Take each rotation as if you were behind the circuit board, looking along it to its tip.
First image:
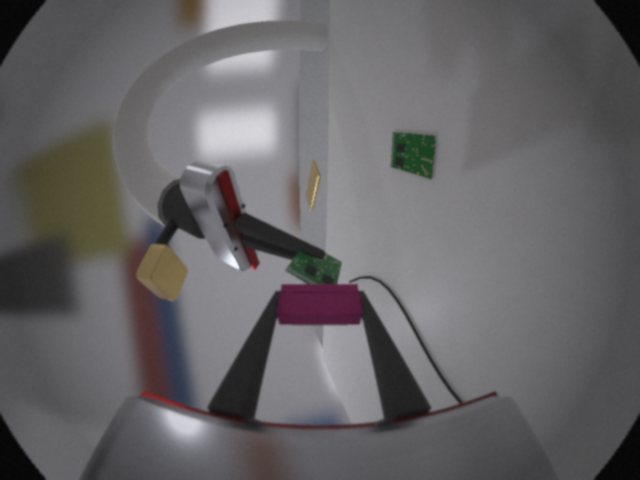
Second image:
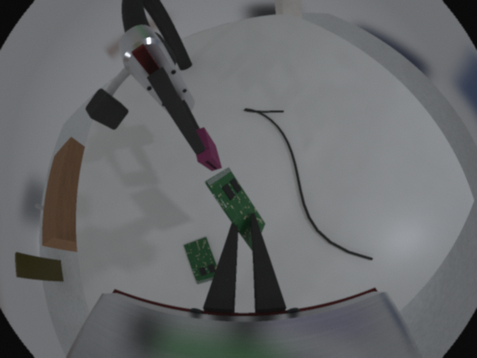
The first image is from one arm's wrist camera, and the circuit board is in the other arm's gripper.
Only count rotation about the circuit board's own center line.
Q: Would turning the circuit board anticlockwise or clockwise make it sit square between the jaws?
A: clockwise
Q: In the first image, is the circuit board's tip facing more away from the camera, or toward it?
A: toward
